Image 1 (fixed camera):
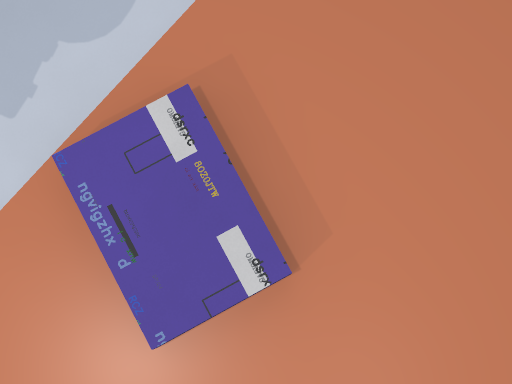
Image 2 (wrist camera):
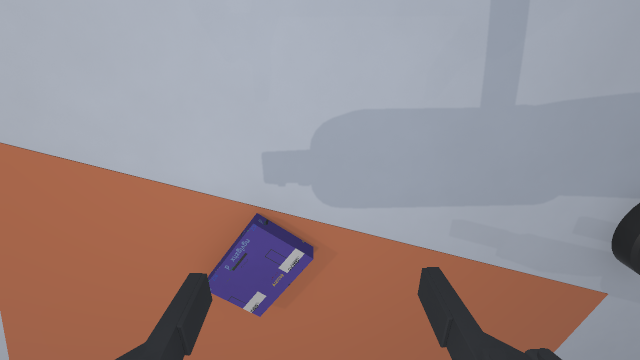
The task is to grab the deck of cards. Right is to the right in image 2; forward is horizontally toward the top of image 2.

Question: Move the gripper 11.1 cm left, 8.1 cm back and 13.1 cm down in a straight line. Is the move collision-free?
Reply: No.
